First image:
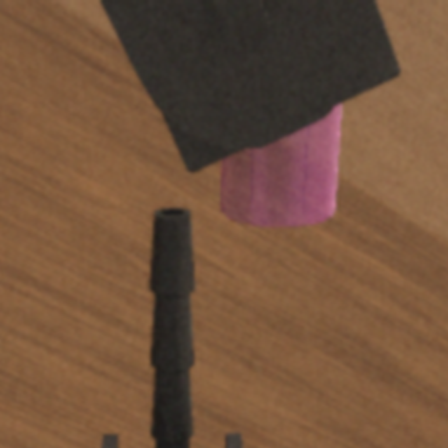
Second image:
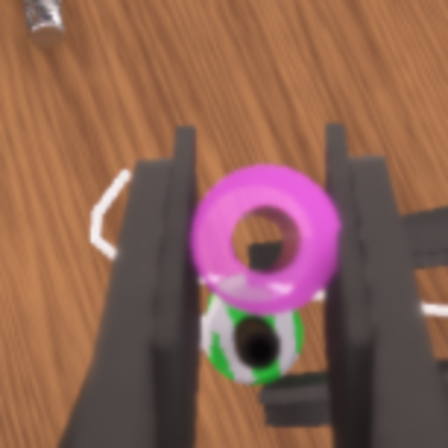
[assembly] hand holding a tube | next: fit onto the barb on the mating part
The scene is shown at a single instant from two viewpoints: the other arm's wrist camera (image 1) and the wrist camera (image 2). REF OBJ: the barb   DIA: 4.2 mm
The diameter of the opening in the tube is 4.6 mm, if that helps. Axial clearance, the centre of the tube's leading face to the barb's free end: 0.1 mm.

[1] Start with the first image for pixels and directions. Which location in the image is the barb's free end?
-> [172, 212]
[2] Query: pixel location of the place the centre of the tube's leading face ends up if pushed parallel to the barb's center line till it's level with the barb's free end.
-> [277, 213]
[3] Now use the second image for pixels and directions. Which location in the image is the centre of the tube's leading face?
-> [256, 243]
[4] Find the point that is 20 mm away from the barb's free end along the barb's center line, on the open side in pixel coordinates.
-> [266, 366]
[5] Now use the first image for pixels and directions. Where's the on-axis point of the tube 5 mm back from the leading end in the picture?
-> [279, 152]
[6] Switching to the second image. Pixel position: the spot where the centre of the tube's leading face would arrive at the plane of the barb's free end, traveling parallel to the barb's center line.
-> [256, 243]
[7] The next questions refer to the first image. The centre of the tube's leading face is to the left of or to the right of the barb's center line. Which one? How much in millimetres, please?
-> Right, 9 mm
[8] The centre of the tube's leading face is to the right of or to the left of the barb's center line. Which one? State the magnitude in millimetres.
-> Right, 9 mm
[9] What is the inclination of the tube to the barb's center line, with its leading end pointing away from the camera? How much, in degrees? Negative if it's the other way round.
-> 0.0
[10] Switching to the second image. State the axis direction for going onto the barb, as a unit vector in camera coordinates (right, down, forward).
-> [-0.01, -0.04, 1.00]
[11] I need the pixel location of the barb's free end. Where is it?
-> [260, 351]
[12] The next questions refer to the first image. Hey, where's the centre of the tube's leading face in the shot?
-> [277, 212]
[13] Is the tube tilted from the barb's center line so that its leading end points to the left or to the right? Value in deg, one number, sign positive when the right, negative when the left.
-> 0.0
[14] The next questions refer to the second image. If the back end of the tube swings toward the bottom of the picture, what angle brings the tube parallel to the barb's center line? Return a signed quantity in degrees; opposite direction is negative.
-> 0.0
